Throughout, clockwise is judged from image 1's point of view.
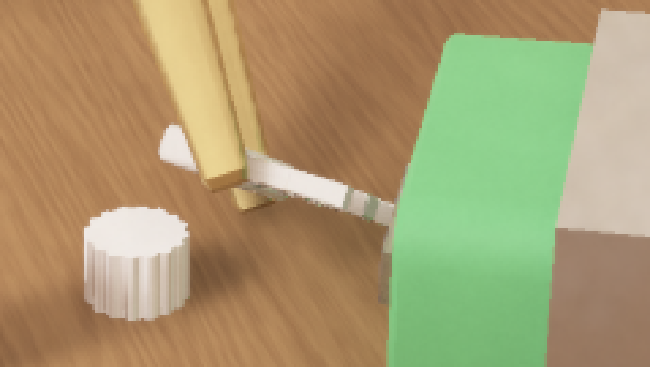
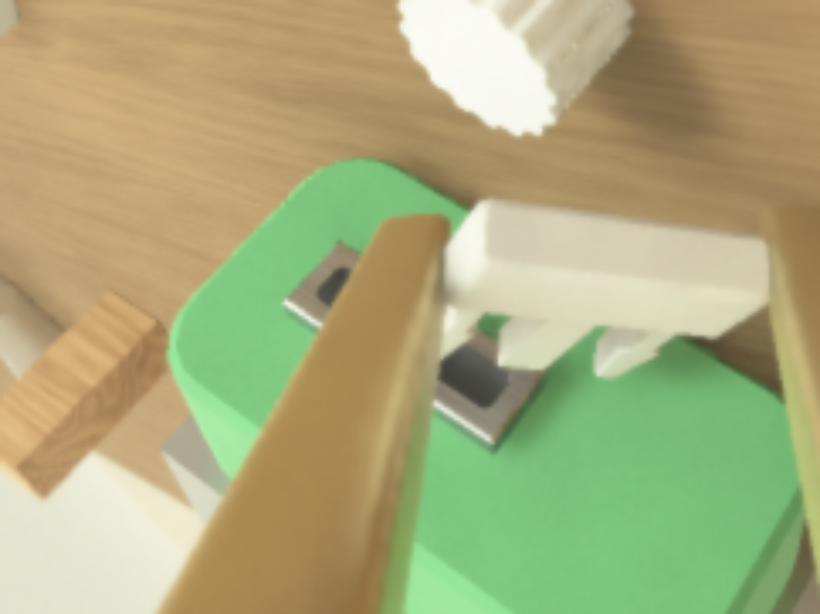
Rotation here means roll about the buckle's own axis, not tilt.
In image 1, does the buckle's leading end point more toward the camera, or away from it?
toward
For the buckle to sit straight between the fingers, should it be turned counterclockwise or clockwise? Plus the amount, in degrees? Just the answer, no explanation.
clockwise, 2 degrees
